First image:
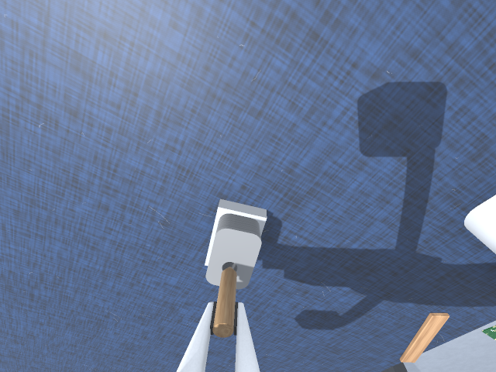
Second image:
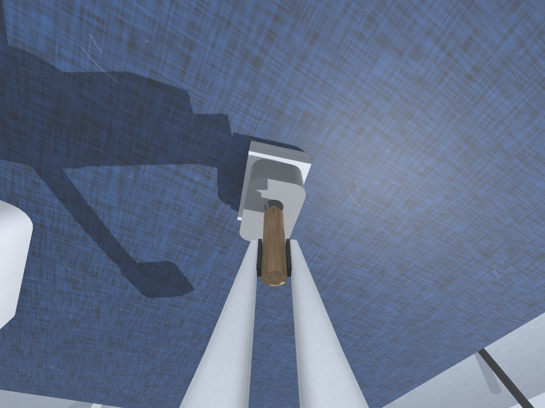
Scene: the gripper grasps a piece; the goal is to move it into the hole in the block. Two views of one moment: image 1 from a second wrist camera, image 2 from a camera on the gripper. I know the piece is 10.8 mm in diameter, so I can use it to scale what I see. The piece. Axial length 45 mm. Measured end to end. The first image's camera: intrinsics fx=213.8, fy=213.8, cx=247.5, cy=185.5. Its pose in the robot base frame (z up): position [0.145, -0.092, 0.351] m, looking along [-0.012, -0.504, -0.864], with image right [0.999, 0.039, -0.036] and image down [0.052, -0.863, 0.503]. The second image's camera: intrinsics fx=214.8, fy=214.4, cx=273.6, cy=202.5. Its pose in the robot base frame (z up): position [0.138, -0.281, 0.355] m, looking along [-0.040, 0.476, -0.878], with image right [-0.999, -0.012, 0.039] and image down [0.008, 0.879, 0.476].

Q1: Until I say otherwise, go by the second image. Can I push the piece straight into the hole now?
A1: Yes. It's lined up and straight, so guide it straight in.
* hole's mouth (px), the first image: [229, 268]
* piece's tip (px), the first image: [229, 268]
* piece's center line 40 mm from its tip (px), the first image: [224, 320]
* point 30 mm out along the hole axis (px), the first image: [226, 304]
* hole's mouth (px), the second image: [273, 207]
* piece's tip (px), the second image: [273, 207]
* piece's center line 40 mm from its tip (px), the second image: [274, 267]
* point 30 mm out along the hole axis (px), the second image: [273, 248]
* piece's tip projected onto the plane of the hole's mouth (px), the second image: [273, 207]
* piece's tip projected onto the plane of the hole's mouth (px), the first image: [229, 268]
